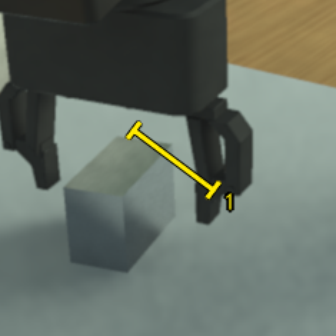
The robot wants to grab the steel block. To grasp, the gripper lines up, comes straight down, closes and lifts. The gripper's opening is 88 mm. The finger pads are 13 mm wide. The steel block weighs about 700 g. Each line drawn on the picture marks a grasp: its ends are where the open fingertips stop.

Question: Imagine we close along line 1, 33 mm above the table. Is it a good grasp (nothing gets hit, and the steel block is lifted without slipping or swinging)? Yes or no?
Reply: No
